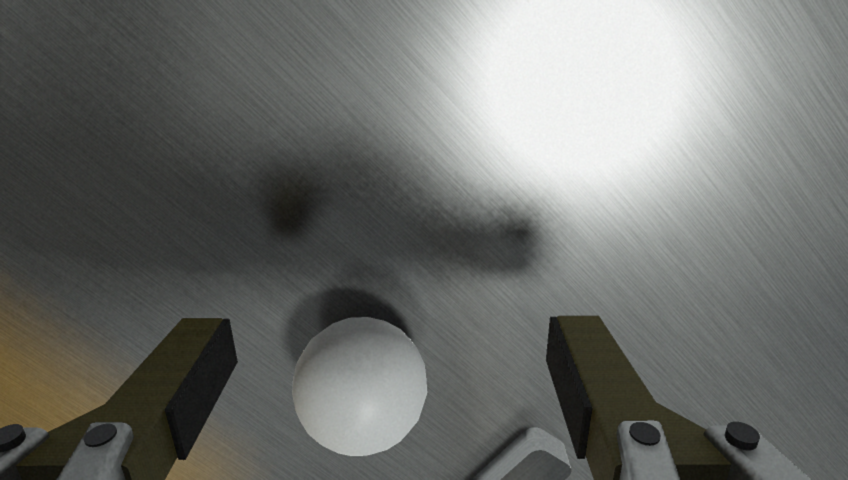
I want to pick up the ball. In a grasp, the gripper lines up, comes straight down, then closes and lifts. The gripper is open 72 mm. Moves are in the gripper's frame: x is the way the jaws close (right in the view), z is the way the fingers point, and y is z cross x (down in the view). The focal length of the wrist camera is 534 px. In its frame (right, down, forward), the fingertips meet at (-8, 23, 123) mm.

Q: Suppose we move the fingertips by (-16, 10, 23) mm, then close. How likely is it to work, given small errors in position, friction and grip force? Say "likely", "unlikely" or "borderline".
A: borderline
